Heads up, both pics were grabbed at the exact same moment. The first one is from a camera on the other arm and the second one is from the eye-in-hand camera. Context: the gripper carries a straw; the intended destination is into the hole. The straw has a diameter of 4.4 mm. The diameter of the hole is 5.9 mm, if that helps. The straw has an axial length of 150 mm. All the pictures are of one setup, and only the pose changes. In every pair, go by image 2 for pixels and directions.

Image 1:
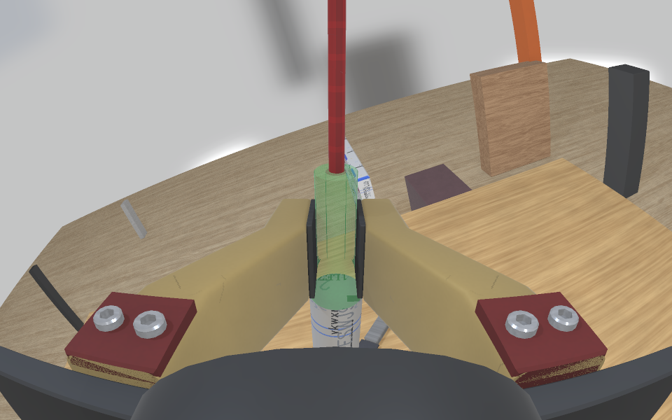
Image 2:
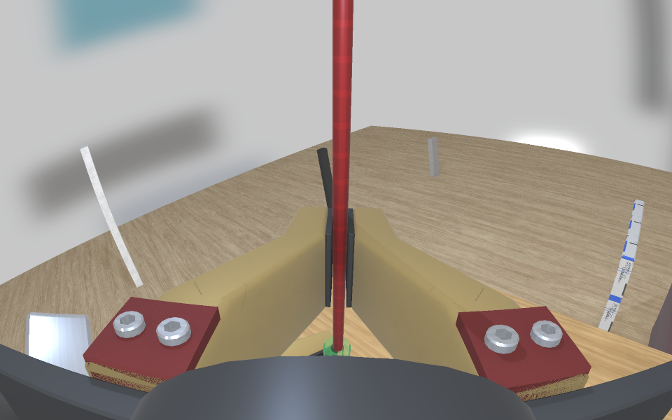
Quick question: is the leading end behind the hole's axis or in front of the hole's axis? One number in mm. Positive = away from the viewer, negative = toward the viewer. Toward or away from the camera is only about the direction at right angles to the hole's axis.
0.1

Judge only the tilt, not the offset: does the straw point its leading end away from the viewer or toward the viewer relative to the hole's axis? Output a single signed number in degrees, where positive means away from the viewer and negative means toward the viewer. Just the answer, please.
0

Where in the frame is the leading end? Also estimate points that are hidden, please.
(338, 347)

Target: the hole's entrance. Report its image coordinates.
(337, 347)

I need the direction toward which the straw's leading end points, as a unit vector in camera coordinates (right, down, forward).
[0.00, 0.79, 0.62]

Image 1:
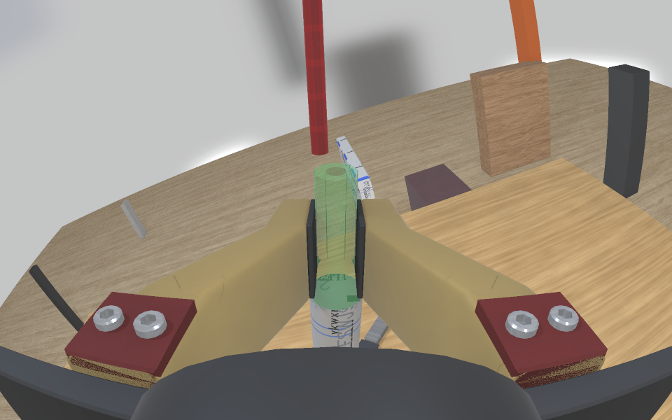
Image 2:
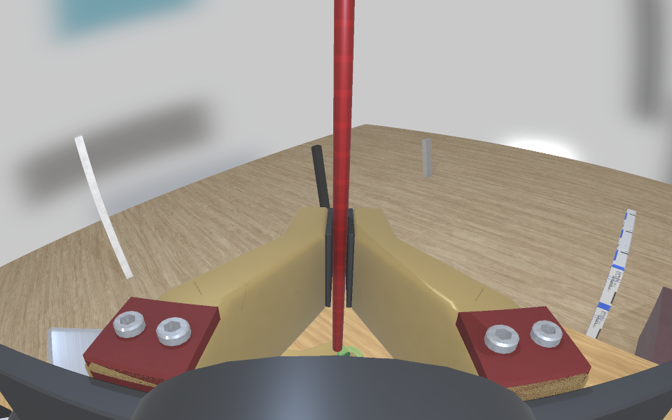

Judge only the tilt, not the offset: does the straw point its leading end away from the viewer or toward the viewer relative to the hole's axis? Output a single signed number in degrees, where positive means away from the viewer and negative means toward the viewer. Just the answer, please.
0

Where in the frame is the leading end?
(337, 347)

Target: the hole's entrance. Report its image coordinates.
(350, 357)

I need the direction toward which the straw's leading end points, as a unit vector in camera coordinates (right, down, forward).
[-0.01, 0.79, 0.61]

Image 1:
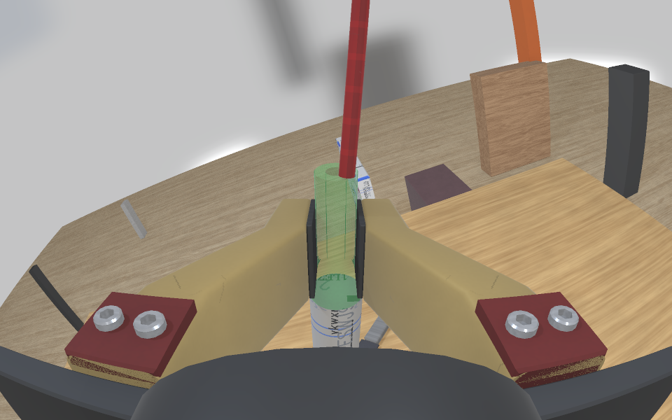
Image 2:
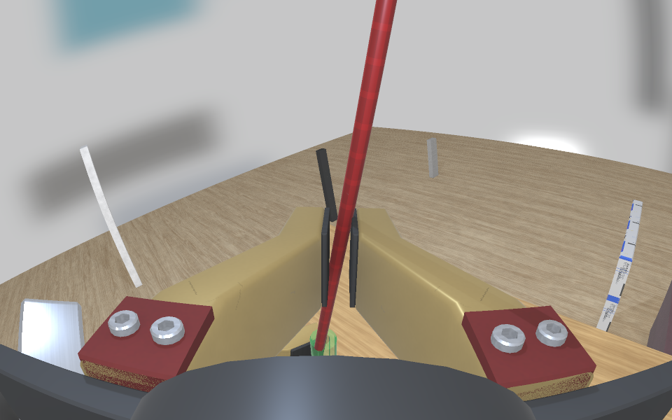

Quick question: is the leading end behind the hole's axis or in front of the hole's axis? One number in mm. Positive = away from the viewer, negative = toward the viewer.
-4.4

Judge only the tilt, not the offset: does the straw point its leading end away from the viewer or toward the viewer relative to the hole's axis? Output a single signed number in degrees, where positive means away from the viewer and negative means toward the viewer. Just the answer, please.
1

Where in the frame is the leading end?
(319, 346)

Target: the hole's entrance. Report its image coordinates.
(323, 338)

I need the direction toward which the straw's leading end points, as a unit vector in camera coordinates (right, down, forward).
[-0.13, 0.78, 0.61]

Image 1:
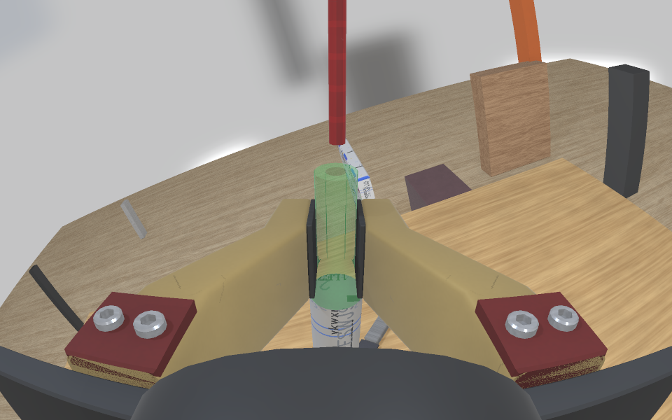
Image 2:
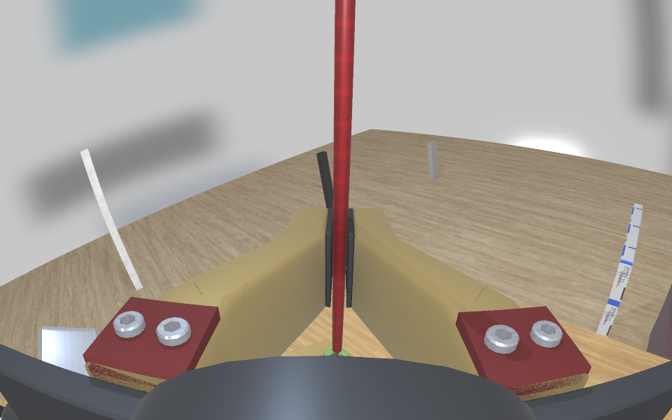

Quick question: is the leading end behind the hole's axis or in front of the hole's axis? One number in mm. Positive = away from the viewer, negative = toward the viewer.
-0.3

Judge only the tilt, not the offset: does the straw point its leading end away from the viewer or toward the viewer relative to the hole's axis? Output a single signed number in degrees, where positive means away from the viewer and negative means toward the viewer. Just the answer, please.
0

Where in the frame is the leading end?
(337, 348)

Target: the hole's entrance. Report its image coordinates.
(336, 357)

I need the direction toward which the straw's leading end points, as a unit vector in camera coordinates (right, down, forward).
[-0.01, 0.80, 0.61]

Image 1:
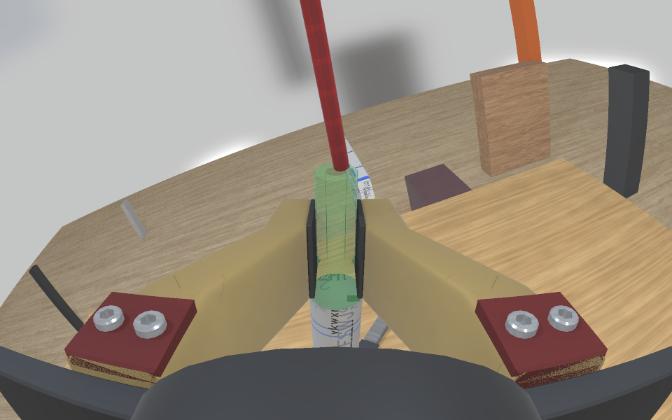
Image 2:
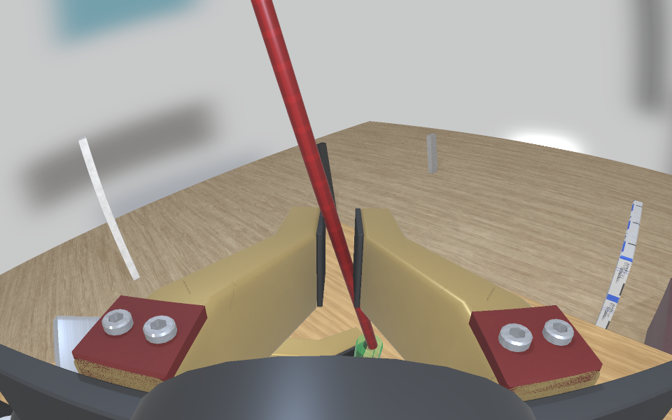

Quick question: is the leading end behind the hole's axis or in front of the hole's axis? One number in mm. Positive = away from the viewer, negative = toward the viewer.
-0.7

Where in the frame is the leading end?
(372, 345)

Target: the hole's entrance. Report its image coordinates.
(369, 344)

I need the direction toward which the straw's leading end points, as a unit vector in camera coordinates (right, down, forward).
[0.24, 0.77, 0.60]

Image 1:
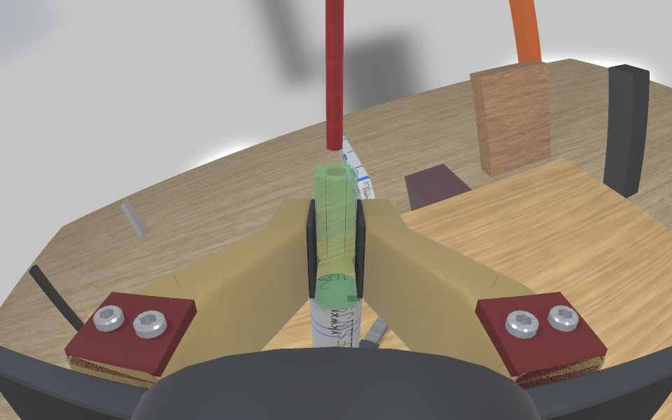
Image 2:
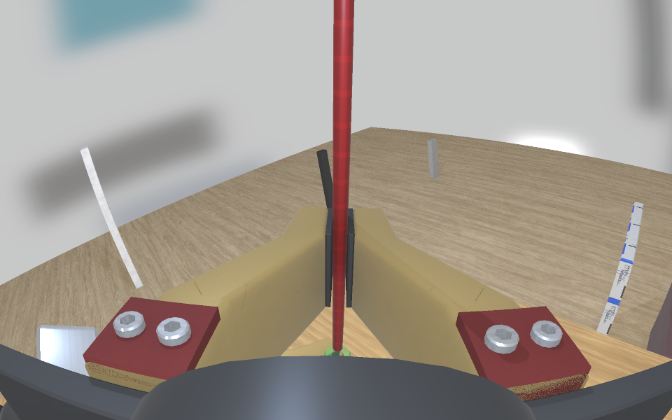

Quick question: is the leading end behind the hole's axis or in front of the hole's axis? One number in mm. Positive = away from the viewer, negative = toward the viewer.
0.5

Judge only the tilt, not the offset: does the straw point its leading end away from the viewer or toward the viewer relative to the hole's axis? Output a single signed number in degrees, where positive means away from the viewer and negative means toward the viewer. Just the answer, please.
0

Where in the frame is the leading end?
(337, 347)

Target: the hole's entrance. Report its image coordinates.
(337, 355)

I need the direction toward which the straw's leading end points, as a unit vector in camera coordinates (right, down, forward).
[-0.01, 0.79, 0.62]
